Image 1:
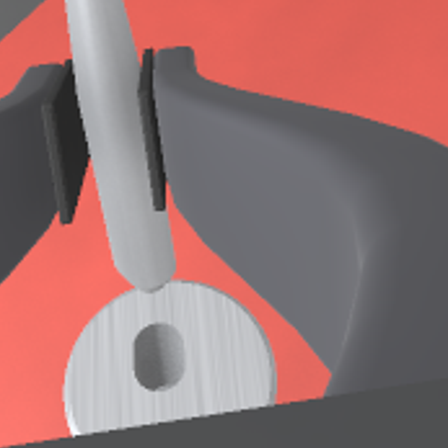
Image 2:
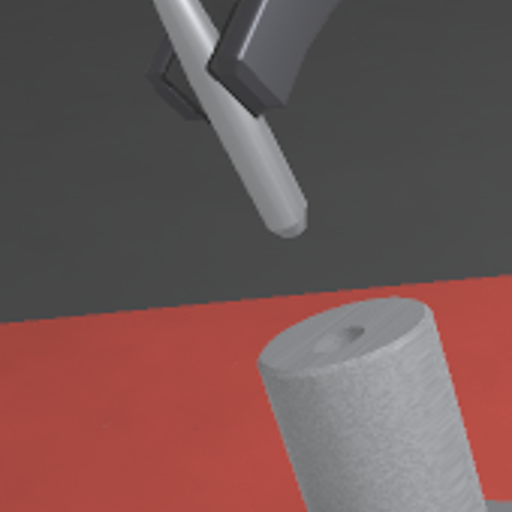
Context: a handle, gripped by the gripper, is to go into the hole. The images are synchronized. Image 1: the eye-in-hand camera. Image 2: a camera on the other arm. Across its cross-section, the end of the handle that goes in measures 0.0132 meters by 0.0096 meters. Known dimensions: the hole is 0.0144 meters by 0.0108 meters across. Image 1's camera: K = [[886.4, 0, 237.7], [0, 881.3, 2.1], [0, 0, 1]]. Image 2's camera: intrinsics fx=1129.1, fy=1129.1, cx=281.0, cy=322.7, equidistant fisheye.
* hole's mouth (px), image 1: [159, 356]
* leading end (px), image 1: [147, 277]
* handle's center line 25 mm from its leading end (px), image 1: [128, 176]
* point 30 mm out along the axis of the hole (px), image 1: [148, 290]
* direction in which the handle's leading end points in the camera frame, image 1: [0.08, 0.86, 0.50]
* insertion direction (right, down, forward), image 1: [0.00, 0.69, 0.72]
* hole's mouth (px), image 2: [338, 339]
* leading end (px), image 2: [294, 228]
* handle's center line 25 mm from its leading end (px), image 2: [246, 136]
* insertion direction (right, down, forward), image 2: [0.30, 0.91, 0.29]
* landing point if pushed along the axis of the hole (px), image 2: [331, 344]
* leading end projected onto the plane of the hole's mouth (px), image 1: [158, 342]
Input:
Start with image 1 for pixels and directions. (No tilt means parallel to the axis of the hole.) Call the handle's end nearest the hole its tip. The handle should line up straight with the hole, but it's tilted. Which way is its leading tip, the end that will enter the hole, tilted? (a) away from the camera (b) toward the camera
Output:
b
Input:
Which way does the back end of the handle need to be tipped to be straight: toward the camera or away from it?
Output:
The back end needs to be tipped toward the camera.
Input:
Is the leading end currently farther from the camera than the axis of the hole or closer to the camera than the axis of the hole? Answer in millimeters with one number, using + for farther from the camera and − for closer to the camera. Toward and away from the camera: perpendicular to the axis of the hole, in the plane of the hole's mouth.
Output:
2.9
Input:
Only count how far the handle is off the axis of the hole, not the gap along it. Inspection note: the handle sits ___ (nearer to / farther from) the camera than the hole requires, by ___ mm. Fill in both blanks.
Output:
Farther from, 2.9 mm
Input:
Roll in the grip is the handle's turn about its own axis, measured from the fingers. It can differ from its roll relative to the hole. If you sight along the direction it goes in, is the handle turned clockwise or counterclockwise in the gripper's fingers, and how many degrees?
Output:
Counterclockwise, 31.2 degrees
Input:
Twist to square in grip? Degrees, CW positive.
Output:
+31.2°
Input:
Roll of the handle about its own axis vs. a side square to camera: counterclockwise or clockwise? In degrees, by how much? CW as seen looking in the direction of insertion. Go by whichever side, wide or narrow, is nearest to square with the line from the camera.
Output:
24.3° counterclockwise
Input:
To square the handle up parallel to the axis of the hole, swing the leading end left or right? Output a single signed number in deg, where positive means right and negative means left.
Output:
-1.5
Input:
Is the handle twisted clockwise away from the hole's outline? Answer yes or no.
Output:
No
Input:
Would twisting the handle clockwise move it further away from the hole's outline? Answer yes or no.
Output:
No
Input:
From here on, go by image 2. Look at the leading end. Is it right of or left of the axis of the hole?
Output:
left
